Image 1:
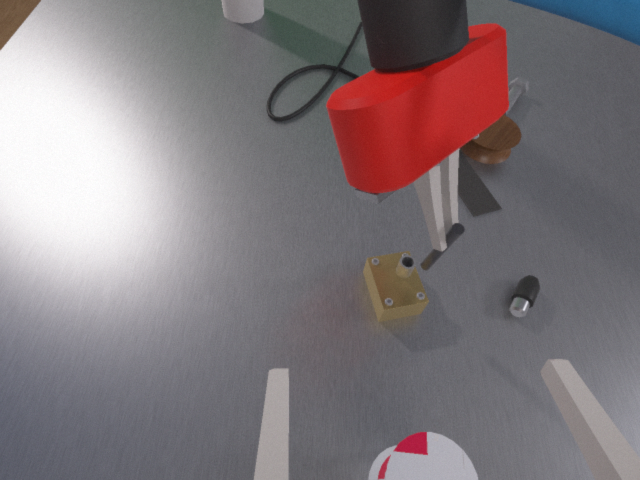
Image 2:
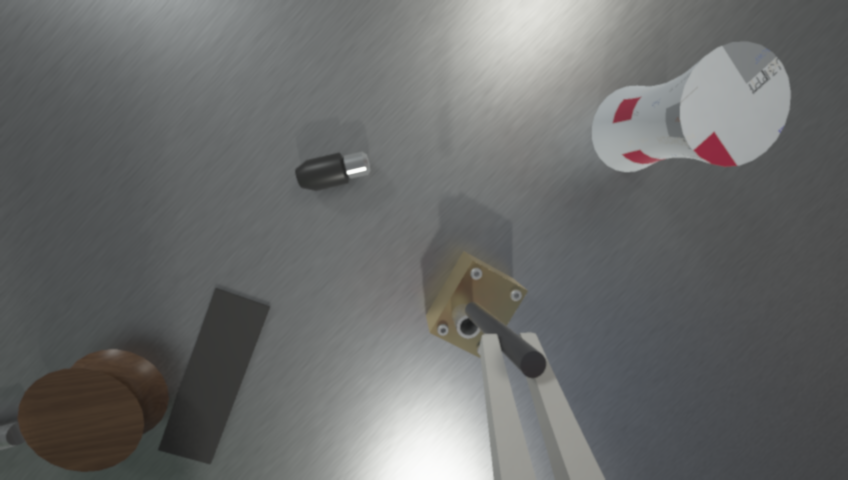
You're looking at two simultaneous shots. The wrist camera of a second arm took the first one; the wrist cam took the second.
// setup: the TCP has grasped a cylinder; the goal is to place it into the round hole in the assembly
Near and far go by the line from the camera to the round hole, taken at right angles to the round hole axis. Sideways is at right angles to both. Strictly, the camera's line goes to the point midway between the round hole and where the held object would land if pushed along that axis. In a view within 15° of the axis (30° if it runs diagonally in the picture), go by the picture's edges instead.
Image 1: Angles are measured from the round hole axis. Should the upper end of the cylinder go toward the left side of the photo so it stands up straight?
Yes
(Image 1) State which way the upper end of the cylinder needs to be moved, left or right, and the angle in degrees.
Left, 6 degrees
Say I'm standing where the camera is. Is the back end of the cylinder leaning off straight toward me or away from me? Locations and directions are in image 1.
Toward
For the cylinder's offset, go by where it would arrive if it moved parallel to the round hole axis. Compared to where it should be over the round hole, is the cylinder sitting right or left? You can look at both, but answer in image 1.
right
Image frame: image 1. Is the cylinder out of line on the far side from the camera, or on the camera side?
On the camera side, 3.5 mm.
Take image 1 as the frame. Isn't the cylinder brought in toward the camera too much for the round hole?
Yes
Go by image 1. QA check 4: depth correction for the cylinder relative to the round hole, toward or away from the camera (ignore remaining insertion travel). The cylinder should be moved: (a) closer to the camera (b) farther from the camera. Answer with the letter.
b
